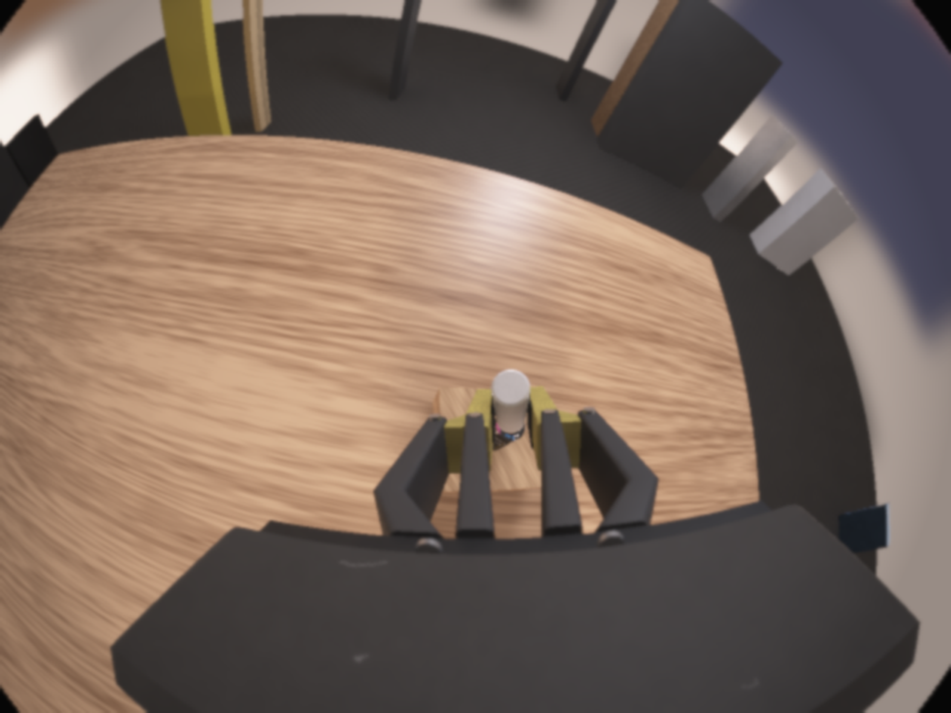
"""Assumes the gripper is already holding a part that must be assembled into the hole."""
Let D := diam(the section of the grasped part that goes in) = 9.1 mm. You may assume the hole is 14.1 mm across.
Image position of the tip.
(510, 433)
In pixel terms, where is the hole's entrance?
(511, 425)
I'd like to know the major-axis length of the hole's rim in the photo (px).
20
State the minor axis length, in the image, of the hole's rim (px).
18
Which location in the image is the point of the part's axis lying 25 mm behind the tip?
(510, 424)
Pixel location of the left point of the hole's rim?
(501, 425)
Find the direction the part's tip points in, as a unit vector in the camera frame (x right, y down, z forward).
[0.11, 0.39, 0.91]
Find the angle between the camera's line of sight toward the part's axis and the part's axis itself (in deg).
11
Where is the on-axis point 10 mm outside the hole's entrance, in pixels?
(516, 422)
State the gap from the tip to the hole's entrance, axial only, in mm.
7.8
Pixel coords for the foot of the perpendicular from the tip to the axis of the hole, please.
(515, 423)
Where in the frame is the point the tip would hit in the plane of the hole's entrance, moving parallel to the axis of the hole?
(507, 435)
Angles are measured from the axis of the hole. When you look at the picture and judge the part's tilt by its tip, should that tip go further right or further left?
The tip should go further left.
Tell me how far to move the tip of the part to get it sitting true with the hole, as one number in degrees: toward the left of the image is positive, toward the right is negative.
20°
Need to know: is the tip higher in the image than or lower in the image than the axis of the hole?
lower
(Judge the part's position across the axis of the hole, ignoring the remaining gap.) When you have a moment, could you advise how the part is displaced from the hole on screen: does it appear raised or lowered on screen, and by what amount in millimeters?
Lowered, 6.9 mm
